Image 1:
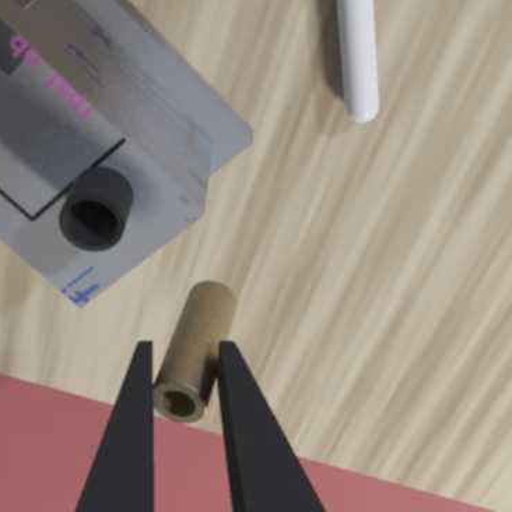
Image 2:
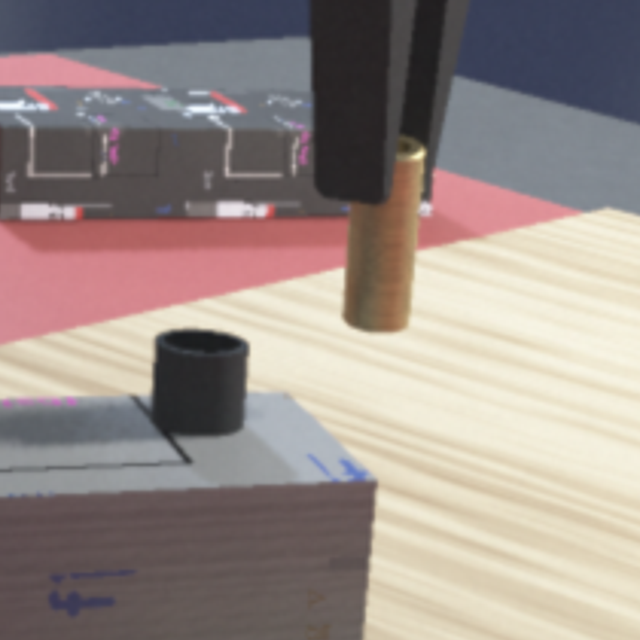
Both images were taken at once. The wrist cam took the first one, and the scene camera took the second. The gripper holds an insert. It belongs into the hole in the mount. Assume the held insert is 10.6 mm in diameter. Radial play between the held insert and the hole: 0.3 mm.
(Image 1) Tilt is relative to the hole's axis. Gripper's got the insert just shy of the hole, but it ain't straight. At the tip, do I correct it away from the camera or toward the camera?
Away
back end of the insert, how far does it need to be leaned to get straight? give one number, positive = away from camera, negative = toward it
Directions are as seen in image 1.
-5°
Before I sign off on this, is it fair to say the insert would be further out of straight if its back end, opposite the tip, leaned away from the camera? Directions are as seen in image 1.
Yes
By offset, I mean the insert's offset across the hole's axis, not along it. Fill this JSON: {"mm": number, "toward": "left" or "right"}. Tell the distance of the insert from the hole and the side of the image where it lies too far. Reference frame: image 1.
{"mm": 28.2, "toward": "right"}
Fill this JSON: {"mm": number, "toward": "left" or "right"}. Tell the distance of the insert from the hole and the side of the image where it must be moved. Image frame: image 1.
{"mm": 28.2, "toward": "left"}
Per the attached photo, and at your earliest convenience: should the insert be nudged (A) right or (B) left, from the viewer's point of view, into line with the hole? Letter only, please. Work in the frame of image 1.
B
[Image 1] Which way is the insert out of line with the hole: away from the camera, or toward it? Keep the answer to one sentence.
It is out of line away from the camera.
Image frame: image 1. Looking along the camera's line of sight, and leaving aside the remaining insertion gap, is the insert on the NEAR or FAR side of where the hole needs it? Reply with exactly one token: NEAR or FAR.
FAR
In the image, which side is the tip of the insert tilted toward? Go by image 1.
Right
